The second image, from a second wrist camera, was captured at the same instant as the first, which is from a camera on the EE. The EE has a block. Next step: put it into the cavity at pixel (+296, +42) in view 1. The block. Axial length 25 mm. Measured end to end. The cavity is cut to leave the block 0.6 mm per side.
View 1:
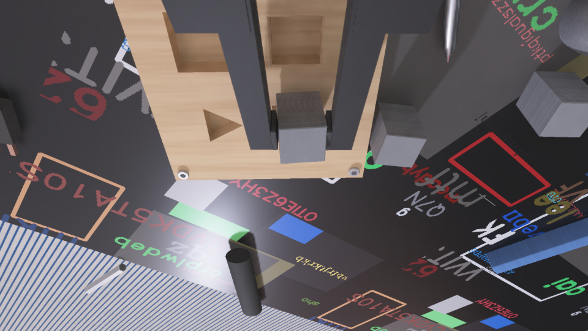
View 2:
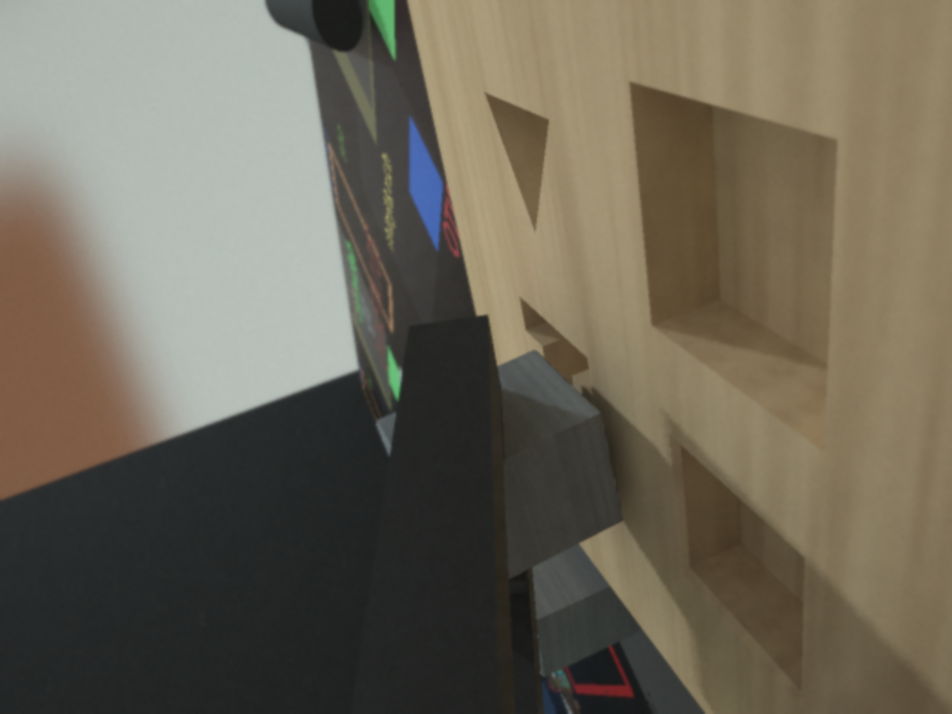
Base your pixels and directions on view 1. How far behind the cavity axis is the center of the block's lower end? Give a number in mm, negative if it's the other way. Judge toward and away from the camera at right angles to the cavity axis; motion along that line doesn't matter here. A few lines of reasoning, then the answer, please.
View 1: leading end at (297, 109), cavity at (296, 42)
View 2: leading end at (579, 432), cavity at (732, 565)
Let g be the gap along the axis, d the offset away from view 1's camera, and s the offset to the right in view 1
s ≈ -0.3 mm
In view 1 it looks 28.9 mm out along the axis: 0.45 g + 0.89 d = 28.9
In view 2 it looks 9.8 mm out along the axis: 0.92 g + 0.24 d + 0.3 s = 9.8
Solving: g = 2.6 mm, d = 31.1 mm
Answer: 31.1
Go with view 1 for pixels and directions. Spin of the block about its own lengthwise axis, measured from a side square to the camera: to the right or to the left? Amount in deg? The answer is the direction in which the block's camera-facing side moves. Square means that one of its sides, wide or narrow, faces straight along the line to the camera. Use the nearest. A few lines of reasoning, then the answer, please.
Across its leading end, its midline runs from (276, 110) to (318, 108)
Square to the camera, that would run from (277, 112) to (318, 106)
So it's rolled about 7° to the right
Answer: 7° right
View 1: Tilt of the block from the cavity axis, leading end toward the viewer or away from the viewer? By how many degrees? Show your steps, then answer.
If it were straight, the block would be seen about 37° from end-on
It's seen about 36° from end-on
Its back end leans 37 - 36 = 1° toward the viewer, so its leading end points away from the viewer
Answer: 1° away
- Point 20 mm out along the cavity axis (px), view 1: (297, 68)
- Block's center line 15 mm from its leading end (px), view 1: (300, 130)
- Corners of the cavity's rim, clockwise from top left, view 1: (269, 17), (322, 17), (320, 65), (272, 65)
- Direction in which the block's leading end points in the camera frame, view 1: [-0.08, -0.70, 0.71]
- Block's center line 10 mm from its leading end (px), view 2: (516, 462)
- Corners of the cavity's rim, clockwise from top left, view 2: (674, 443), (798, 558), (795, 695), (684, 569)
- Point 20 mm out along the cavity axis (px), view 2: (569, 642)
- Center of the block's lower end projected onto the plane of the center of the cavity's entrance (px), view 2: (595, 425)
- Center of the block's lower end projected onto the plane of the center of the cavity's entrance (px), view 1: (297, 106)
